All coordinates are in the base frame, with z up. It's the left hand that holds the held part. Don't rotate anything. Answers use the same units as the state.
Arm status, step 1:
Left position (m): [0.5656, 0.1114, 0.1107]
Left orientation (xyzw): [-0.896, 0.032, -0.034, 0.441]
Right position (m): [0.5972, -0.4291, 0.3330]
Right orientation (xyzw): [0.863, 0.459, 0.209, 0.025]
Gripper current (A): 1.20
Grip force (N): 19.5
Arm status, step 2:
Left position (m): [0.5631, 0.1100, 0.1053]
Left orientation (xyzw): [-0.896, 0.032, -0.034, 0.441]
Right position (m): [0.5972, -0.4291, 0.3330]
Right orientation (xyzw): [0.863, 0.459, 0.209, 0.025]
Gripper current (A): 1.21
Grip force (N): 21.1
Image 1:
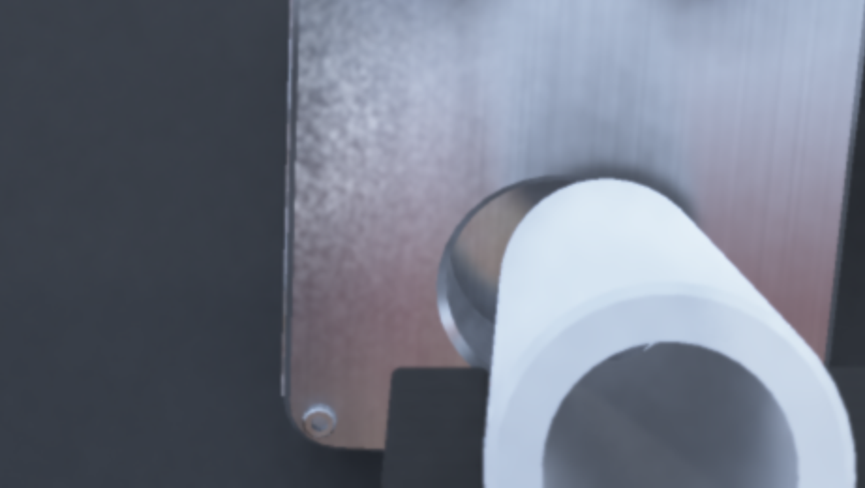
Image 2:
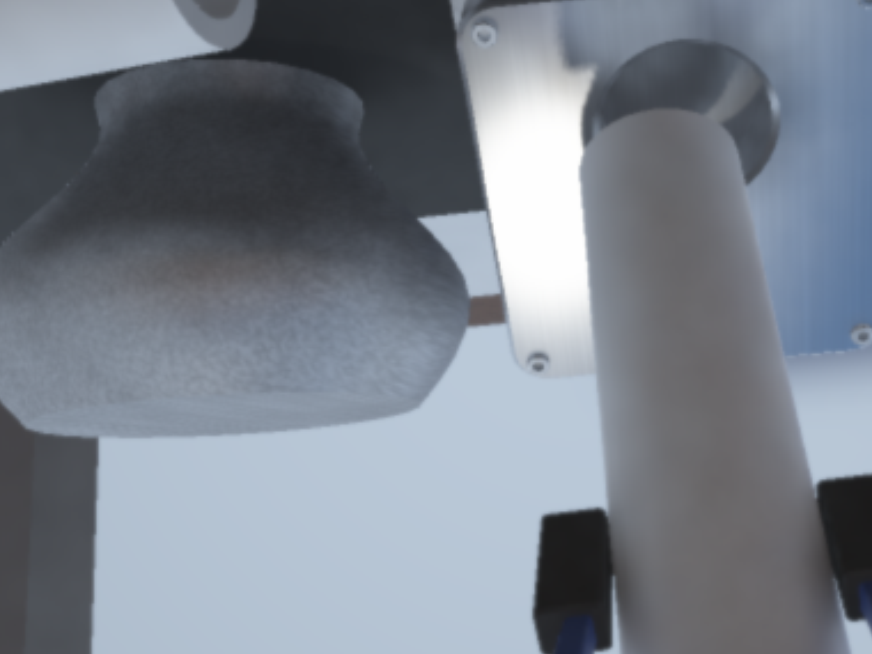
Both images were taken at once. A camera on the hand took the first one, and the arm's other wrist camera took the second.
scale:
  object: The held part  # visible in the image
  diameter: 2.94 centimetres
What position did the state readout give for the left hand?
[0.5631, 0.1100, 0.1053]
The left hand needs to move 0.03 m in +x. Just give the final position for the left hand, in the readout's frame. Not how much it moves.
[0.5931, 0.1100, 0.1053]
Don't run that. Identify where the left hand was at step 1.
[0.5656, 0.1114, 0.1107]
